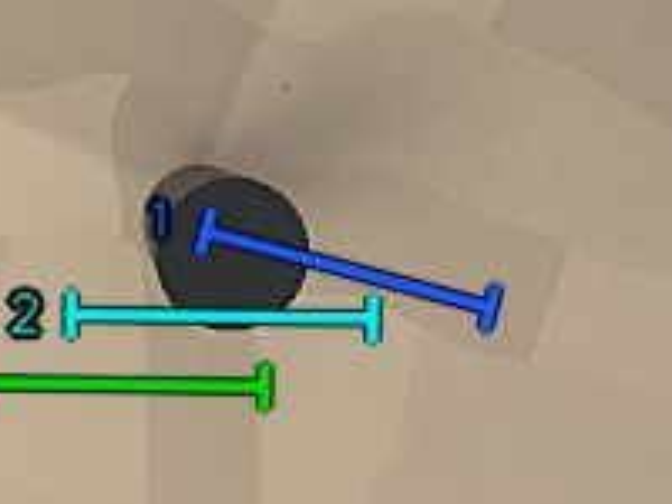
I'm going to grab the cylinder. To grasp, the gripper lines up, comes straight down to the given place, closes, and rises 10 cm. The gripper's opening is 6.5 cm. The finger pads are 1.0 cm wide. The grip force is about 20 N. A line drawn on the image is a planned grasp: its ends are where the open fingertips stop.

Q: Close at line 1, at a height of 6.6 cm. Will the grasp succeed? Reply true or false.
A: false
